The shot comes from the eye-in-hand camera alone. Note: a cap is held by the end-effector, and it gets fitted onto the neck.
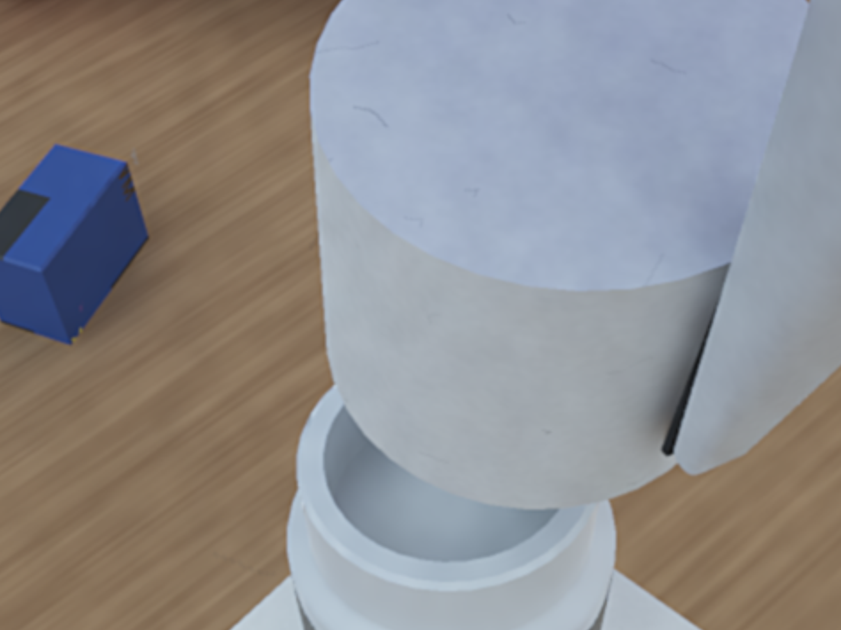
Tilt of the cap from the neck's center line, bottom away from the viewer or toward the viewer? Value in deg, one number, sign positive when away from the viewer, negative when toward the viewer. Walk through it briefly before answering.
If it were straight, the cap would be seen about 41° from end-on
It's seen about 35° from end-on
Its top leans 41 - 35 = 6° toward the viewer, so its bottom points away from the viewer
So: 6
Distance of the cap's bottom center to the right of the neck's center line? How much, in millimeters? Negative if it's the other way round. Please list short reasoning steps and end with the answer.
Bottom at (525, 332), neck at (447, 454)
Gap along the axis ≈ 13.4 mm
Pushed straight on, it lands at (518, 434)
Its miss has a component of 71.0 px to the right
Scale that way ≈ 11.65 px/mm
Offset = 71.0 / 11.65 = 6.1 mm
So: 6.1
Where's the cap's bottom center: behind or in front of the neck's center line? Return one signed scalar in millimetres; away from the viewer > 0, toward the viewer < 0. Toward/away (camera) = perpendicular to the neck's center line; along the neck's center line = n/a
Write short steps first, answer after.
Bottom at (525, 332), neck at (447, 454)
Gap along the axis ≈ 13.4 mm
Pushed straight on, it lands at (518, 434)
Its miss has a component of 21.6 px away from the viewer
Scale that way ≈ 9.31 px/mm
Offset = 21.6 / 9.31 = 2.3 mm
So: 2.3
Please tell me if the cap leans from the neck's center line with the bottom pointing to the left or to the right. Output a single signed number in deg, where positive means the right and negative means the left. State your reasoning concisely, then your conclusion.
Bottom at (525, 332)
20 mm back along its center line: (558, 152)
If it were straight, that would be at (539, 129)
The difference has a component of 18.8 px to the right
At about 15.93 px/mm, that's 18.8 / 15.93 = 1.2 mm
Its top leans asin(1.2 / 20) = 3° that way, so its bottom points to the left
So: -3
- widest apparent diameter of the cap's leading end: 405 px
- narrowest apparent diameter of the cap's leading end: 328 px
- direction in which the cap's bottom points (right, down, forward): [0.08, 0.48, 0.87]
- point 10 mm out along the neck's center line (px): (446, 382)
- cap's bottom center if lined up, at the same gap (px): (445, 354)
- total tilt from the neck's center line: 7 degrees
